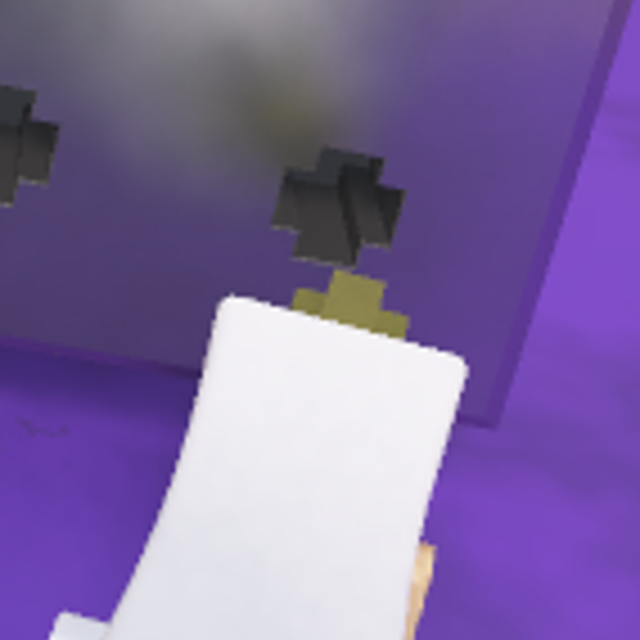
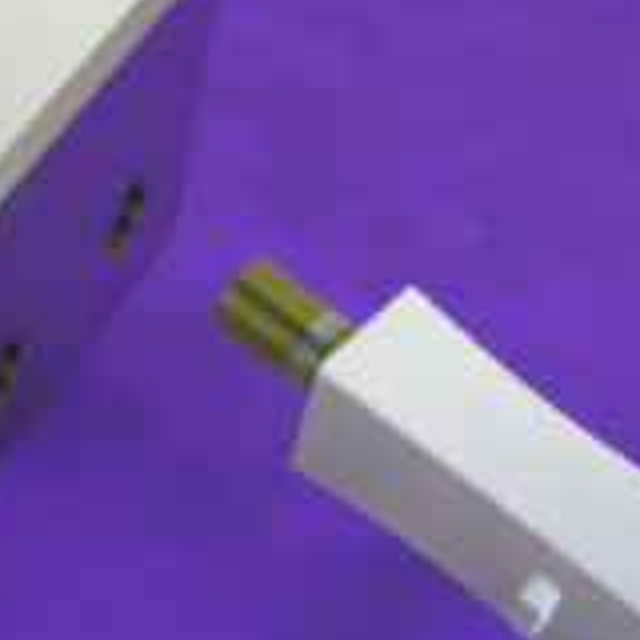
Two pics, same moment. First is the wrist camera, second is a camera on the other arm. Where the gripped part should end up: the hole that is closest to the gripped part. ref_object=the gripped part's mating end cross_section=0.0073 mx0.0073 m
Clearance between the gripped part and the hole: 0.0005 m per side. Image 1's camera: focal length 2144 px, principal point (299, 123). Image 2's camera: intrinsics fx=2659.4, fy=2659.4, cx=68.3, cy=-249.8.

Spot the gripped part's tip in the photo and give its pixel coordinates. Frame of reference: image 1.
(347, 322)

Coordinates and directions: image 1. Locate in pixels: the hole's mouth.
(338, 208)

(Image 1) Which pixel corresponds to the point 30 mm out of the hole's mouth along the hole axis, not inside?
(389, 439)

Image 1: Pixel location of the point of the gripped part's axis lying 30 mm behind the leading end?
(271, 600)

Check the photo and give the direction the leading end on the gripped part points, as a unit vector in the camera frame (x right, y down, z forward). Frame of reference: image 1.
[0.15, -0.38, 0.91]

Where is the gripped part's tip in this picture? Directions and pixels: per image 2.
(239, 290)

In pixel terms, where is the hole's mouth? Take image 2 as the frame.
(126, 218)

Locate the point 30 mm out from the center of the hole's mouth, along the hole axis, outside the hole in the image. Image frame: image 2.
(415, 356)

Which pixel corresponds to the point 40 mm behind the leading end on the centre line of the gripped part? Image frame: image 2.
(593, 560)

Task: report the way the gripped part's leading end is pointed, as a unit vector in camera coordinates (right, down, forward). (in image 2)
[-0.73, -0.49, 0.47]

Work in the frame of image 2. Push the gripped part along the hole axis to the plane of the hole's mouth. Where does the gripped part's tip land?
(123, 234)

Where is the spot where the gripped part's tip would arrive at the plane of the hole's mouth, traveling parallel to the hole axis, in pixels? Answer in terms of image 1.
(329, 236)

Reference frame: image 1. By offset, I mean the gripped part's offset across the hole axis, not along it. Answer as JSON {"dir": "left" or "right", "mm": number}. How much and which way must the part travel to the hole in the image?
{"dir": "right", "mm": 1.0}

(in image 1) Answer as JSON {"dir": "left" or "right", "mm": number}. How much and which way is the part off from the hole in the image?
{"dir": "left", "mm": 1.0}

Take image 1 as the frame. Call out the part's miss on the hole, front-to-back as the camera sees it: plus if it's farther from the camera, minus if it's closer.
+2.0 mm

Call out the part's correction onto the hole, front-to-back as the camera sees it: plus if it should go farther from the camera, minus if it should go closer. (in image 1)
-2.0 mm

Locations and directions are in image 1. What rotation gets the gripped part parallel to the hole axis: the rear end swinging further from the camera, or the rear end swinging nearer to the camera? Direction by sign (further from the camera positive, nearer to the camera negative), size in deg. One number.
3

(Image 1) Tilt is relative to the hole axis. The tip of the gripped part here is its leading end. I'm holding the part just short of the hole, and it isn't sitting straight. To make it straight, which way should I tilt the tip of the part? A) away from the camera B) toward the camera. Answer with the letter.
B

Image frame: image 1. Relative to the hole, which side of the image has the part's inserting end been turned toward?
Right

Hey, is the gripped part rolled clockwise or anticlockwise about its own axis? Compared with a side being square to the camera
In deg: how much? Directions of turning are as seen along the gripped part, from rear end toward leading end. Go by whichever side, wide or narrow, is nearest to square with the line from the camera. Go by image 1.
0°
